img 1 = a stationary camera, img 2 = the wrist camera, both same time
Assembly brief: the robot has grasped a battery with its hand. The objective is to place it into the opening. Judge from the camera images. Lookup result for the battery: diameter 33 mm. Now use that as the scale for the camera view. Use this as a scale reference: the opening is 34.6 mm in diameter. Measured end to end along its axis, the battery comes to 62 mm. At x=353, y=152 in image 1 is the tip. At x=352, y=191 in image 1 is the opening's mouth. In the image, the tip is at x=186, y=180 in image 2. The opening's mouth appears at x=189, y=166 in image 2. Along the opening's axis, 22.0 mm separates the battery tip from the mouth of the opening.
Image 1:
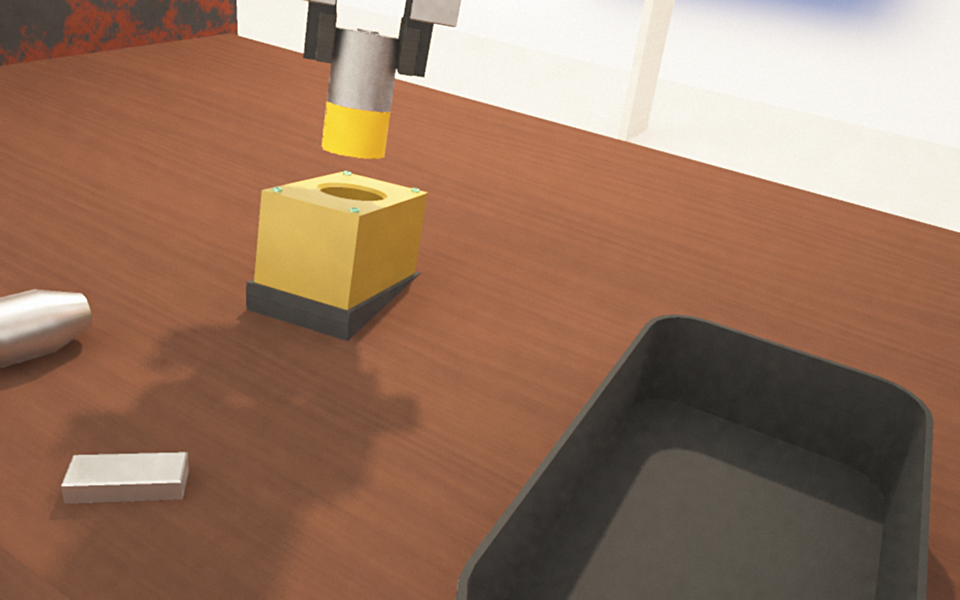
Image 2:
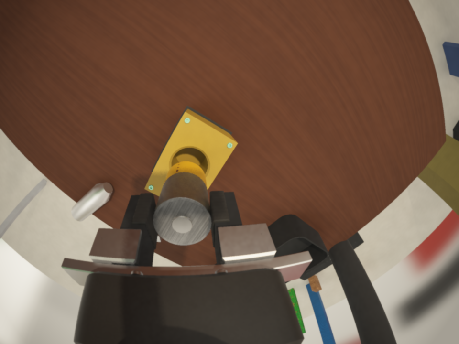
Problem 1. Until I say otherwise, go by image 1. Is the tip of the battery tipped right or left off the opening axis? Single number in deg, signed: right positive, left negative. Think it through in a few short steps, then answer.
Tip at x=353, y=152
50 mm back along its center line: x=365, y=54
If it were straight, that would be at x=364, y=54
The difference has a component of 0.3 px right
At about 2.0 px/mm, that's 0.3 / 2.0 = 0.2 mm
Its tail end leans asin(0.2 / 50) = 0° that way
Answer: 0
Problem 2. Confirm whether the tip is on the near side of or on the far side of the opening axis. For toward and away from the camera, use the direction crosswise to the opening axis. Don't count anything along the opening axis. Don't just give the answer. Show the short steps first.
Image 1: tip at x=353, y=152, opening at x=352, y=191
Image 2: tip at x=186, y=180, opening at x=189, y=166
Let g be the gap along the axis, d the offset away from image 1's camera, and s the offset to the right in image 1
s ≈ -2.0 mm
In image 1 it looks 20.5 mm out along the axis: 0.98 g + 0.22 d = 20.5
In image 2 it looks 11.8 mm out along the axis: 0.34 g - 0.94 d - 0.05 s = 11.8
Solving: g = 21.9 mm, d = -4.5 mm
Answer: Near side
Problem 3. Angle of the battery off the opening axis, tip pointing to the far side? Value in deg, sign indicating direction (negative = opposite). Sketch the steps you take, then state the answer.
If it were straight, the battery would be seen about 80° from end-on
It's seen about 81° from end-on
Its tail end leans 81 - 80 = 1° to the far side, so its tip points to the near side
Answer: -1
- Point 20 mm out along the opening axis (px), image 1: x=356, y=155
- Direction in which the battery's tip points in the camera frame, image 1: [-0.17, 0.94, 0.31]
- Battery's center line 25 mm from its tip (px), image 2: x=184, y=194
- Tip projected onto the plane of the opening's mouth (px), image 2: x=187, y=170
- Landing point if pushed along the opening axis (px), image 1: x=348, y=192
